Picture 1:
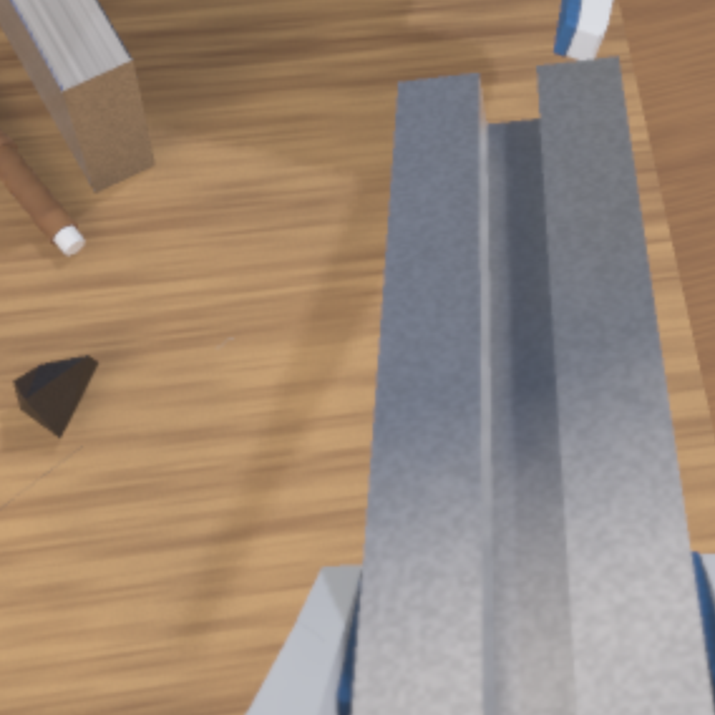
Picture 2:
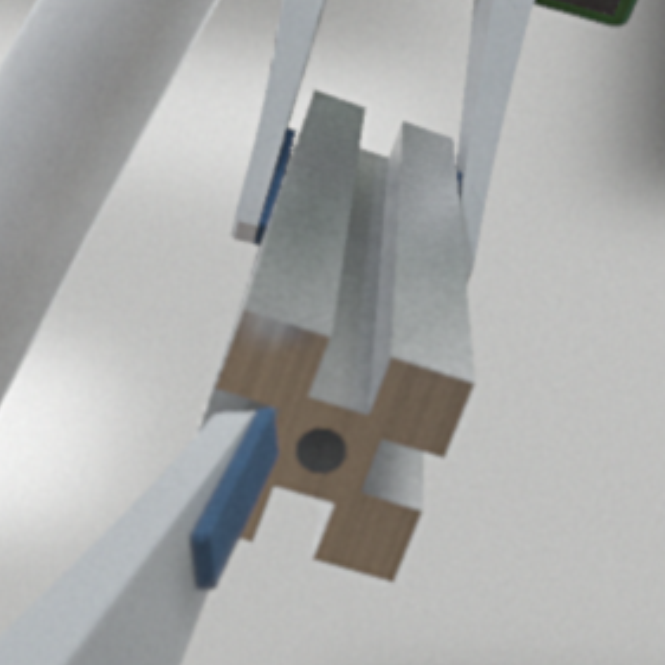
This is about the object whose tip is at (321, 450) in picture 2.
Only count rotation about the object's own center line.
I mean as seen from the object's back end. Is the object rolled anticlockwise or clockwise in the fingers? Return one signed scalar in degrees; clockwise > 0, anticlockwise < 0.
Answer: -5
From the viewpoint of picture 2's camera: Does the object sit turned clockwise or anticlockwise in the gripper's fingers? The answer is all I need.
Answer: Clockwise
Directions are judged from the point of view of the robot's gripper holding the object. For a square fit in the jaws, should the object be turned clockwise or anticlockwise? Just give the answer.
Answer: Clockwise
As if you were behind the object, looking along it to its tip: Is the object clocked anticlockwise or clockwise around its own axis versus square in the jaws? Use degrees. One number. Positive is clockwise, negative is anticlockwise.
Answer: -5
